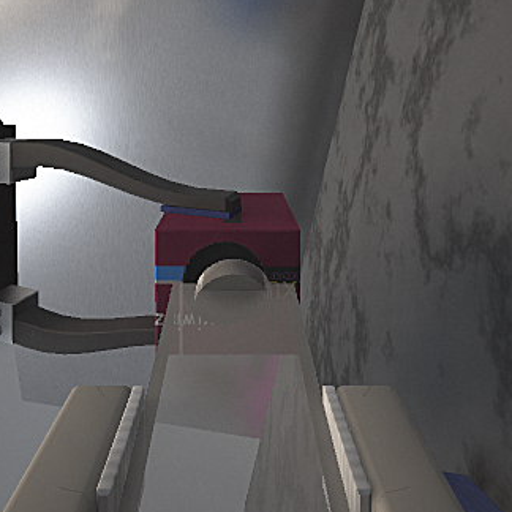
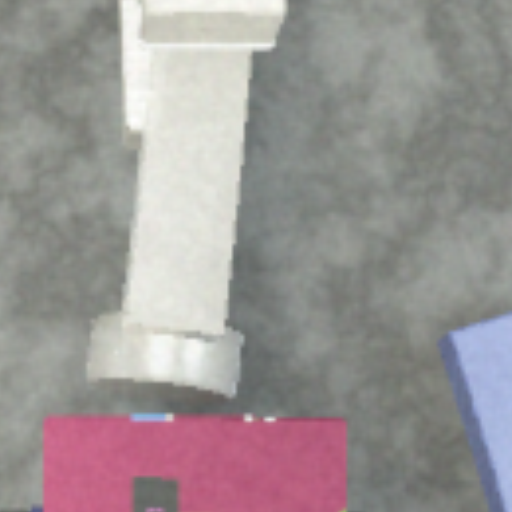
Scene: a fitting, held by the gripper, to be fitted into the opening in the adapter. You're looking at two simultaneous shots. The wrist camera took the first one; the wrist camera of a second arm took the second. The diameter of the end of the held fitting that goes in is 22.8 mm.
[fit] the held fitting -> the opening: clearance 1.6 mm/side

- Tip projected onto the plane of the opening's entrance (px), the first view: [233, 283]
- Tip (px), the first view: [233, 292]
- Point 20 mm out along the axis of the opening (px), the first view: [223, 314]
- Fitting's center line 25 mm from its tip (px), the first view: [233, 350]
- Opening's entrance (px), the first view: [224, 283]
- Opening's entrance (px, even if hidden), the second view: [160, 430]
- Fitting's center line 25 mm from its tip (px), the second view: [178, 231]
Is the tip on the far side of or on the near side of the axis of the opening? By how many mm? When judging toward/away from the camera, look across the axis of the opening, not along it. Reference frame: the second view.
Far side, 3 mm
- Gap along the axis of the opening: 6 mm
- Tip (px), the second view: [160, 391]
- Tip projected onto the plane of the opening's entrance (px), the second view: [160, 432]
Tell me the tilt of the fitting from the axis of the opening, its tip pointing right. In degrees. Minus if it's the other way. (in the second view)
-7
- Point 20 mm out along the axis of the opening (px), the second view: [159, 297]
